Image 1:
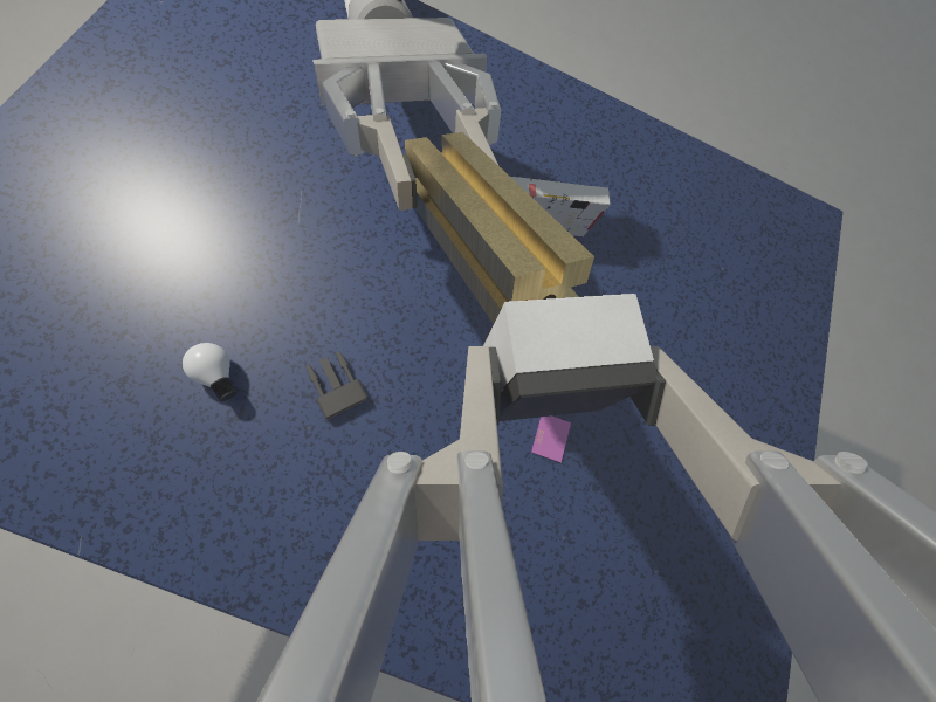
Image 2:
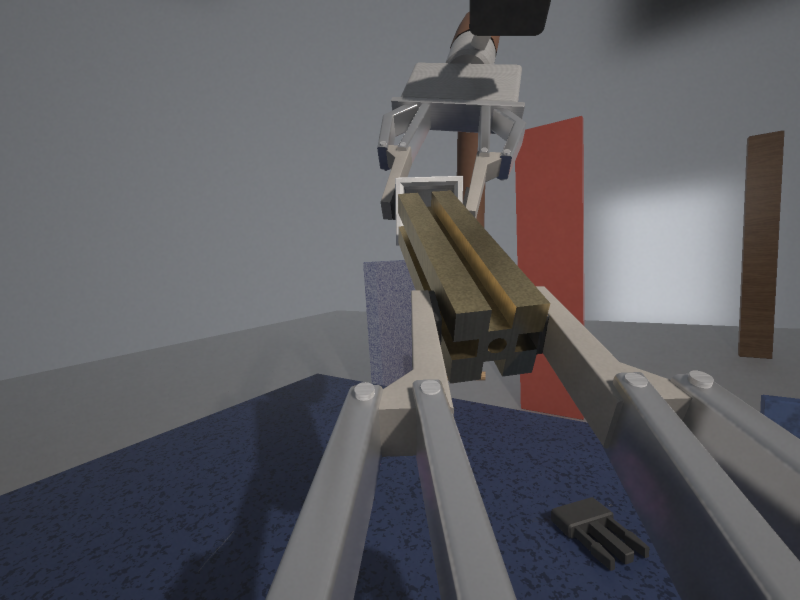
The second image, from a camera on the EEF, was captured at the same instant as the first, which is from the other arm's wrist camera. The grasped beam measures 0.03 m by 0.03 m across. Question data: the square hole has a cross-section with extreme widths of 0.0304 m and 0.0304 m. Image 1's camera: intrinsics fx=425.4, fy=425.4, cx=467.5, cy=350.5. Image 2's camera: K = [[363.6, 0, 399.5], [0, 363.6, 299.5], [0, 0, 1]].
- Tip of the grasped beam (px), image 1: x=548, y=301
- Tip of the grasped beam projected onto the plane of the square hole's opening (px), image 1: x=553, y=327
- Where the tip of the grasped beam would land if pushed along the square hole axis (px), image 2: x=424, y=218
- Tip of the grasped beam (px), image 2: x=424, y=218
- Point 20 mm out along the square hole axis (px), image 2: x=427, y=209
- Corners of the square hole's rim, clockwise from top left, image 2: x=403, y=185, x=454, y=184, x=453, y=236, x=403, y=237
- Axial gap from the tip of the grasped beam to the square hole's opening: 10 mm
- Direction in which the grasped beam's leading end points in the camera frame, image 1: [0.40, 0.69, -0.61]
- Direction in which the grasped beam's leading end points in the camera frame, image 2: [-0.16, -0.56, 0.82]
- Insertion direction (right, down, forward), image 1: [0.13, 0.94, -0.31]
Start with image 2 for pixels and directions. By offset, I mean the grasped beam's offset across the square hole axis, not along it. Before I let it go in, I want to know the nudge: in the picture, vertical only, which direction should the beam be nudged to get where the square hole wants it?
Up
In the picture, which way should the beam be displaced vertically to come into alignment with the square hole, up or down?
Up
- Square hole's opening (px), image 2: x=428, y=211
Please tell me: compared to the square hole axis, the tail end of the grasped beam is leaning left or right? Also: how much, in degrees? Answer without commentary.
Right, 14.4 degrees
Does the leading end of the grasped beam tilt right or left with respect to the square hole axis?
Left
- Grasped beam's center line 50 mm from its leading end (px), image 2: x=447, y=258
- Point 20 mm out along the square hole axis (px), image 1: x=539, y=270
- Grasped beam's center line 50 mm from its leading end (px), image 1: x=487, y=228
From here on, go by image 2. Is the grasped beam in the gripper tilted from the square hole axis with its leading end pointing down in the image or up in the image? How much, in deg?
Up, 23.4 degrees
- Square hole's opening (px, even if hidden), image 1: x=550, y=323
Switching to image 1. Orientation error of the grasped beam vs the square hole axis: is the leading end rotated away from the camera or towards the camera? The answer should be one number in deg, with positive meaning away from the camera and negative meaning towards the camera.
-17.7
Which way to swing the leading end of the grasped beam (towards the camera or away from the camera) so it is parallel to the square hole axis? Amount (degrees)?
Away, 17.7 degrees
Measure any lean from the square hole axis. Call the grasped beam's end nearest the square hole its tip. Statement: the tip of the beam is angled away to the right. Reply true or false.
true
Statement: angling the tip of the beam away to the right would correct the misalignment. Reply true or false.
false
